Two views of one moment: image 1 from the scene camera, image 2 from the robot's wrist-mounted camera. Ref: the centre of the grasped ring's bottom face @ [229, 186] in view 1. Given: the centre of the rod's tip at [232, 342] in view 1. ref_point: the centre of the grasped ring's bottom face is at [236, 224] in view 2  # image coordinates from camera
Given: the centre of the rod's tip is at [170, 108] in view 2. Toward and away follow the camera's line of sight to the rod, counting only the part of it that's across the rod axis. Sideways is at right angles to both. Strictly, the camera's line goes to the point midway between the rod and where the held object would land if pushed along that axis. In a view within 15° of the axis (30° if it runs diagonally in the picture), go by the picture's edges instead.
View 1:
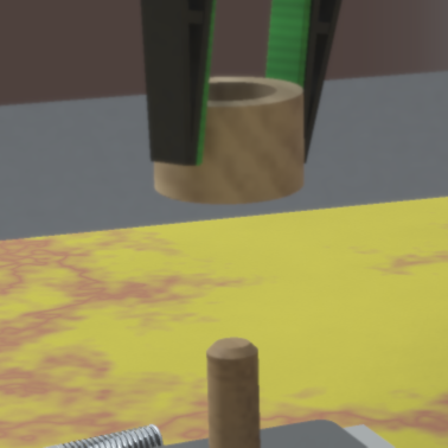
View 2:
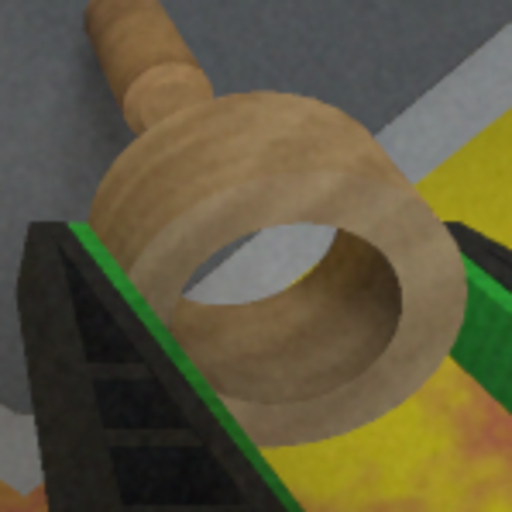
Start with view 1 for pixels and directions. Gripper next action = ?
It's lined up and straight, so guide it straight on.
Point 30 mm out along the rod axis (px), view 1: [227, 164]
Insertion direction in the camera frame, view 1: [0.01, 0.98, 0.21]
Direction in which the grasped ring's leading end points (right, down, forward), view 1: [0.01, 0.98, 0.22]
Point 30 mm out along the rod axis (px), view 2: [242, 242]
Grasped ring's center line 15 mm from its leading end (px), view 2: [282, 312]
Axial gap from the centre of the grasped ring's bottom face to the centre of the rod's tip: 26.4 mm
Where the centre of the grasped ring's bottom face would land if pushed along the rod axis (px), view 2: [173, 108]
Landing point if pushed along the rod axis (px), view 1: [233, 342]
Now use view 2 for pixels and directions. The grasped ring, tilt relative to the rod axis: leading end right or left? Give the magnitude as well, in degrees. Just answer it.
0°
